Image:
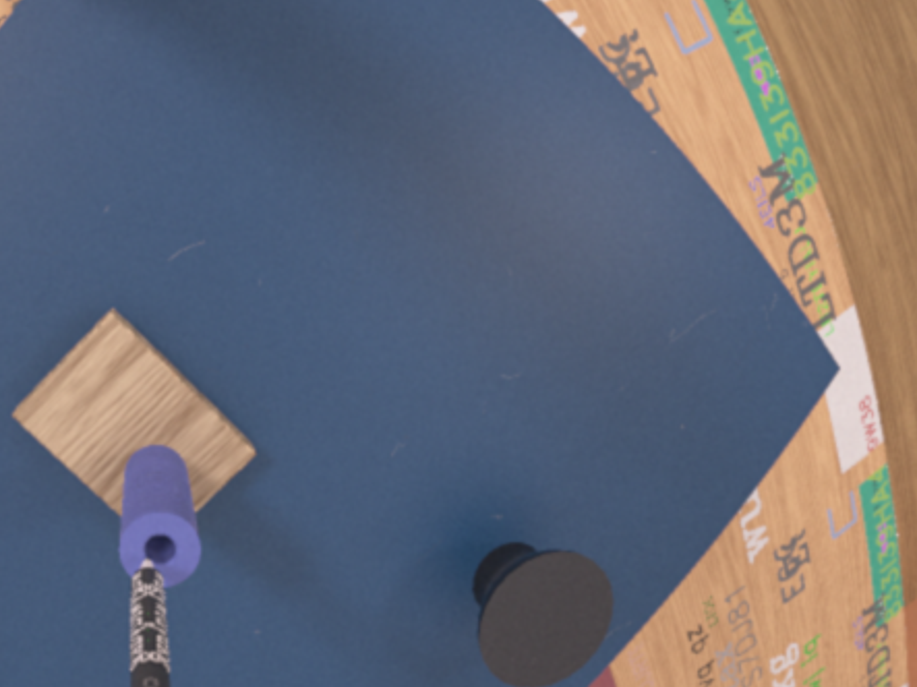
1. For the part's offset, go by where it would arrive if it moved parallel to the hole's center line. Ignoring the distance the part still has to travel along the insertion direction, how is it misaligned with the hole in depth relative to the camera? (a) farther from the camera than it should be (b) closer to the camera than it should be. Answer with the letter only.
a
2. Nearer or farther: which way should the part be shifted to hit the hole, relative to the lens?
Nearer
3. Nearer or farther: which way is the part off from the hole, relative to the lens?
Farther
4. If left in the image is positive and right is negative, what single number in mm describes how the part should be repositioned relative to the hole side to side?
-4 mm
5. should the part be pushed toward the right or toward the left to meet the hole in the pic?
toward the right
